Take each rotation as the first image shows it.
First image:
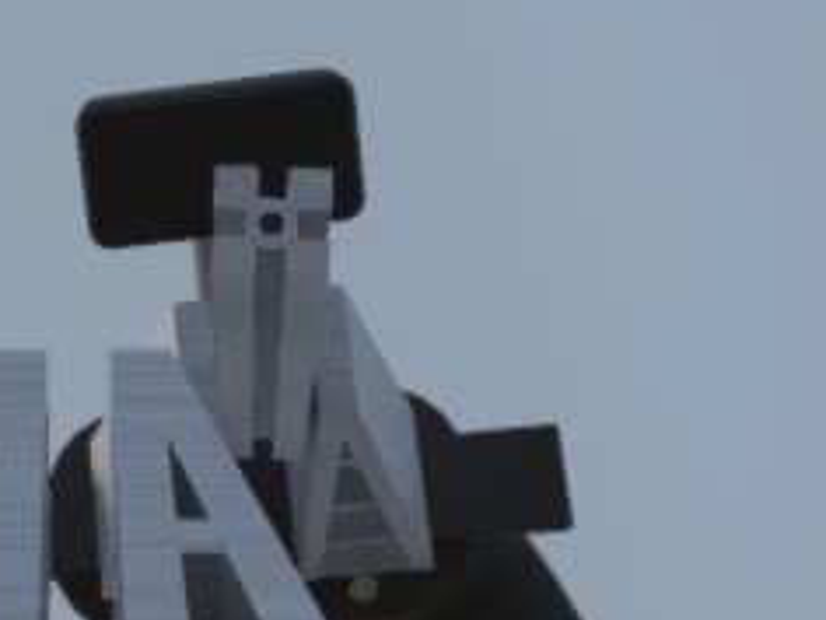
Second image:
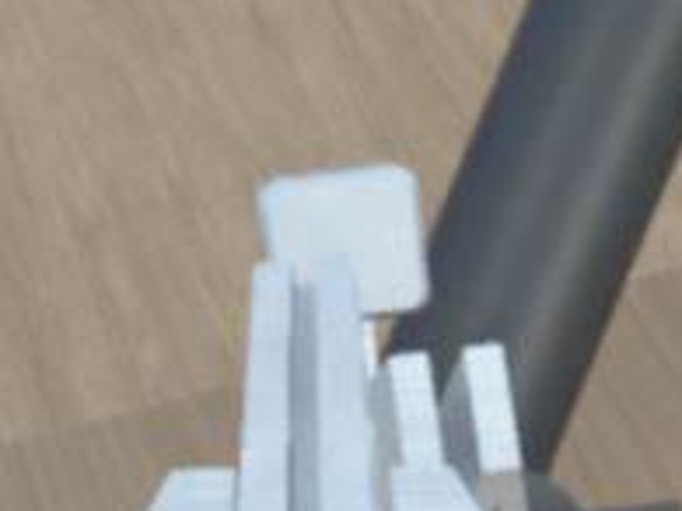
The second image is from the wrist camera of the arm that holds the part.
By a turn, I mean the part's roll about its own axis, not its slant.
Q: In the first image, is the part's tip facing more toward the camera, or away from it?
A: Toward
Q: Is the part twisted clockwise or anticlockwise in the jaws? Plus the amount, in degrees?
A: Clockwise, 9°
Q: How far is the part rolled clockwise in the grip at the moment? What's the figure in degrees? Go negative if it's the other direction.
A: 9
